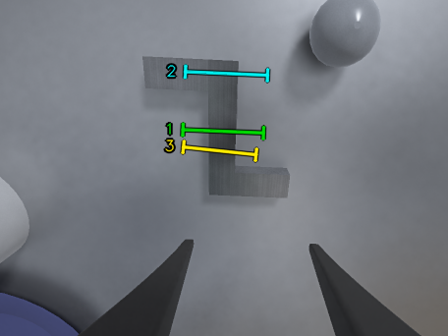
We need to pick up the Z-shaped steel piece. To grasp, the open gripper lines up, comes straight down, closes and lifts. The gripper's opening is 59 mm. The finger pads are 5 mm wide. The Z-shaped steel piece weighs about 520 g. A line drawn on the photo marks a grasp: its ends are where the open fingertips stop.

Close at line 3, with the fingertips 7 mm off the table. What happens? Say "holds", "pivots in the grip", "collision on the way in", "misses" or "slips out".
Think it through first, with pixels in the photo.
Open fingertips: (183, 147) and (256, 154)
Way in: clear.
The fingers overlap it by 10 mm from their tips.
Width at the pads: 19 mm
Once gripped, the pads press on it head-on.
Weight: about 520 g
Center of mass: (223, 132), 16 mm horizontally from the middle of where it's gripped
The pads can hold that.
Answer: holds
